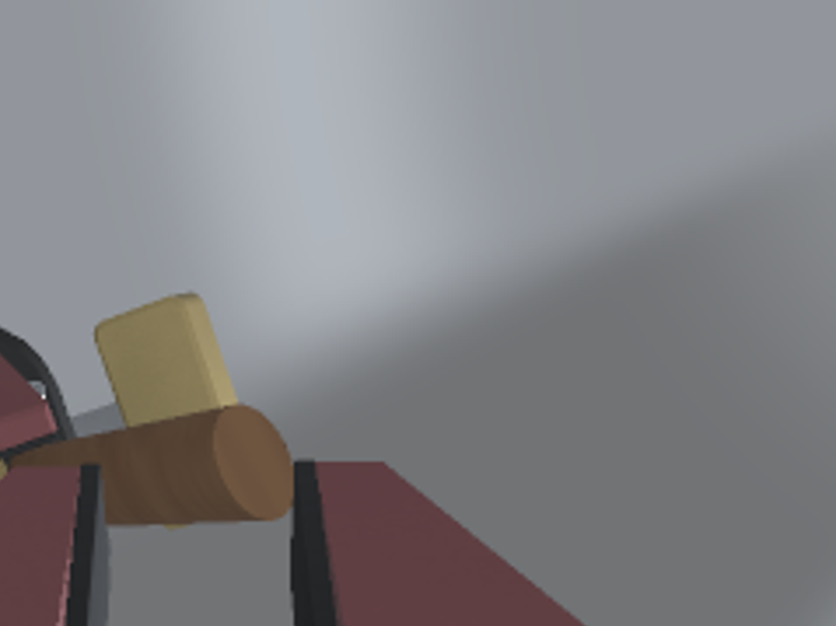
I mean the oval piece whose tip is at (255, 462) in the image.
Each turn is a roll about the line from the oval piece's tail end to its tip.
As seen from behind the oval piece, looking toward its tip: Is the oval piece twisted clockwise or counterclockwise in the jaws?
Clockwise

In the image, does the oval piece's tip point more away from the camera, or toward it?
Toward
